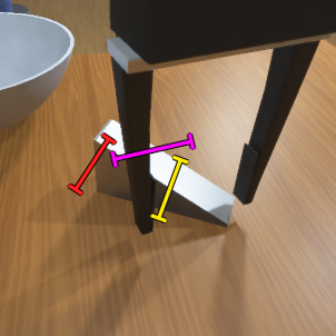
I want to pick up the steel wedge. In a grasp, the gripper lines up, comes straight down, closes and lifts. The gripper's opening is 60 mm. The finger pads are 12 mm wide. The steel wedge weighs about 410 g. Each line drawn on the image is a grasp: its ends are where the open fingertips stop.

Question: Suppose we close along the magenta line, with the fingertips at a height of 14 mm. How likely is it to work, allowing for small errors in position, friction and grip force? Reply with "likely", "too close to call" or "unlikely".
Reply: unlikely
